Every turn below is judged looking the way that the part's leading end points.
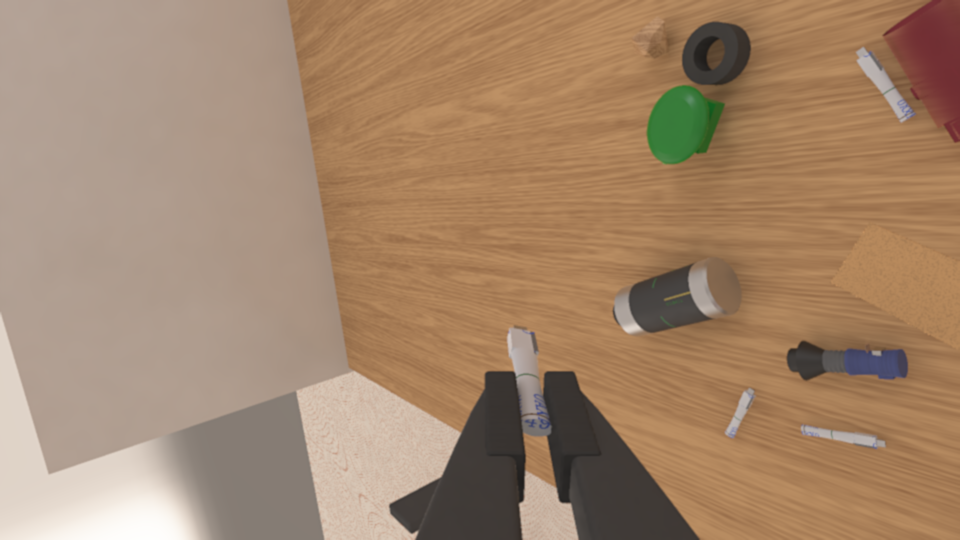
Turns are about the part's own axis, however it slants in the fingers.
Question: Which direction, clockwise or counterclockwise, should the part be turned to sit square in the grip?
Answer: Counterclockwise
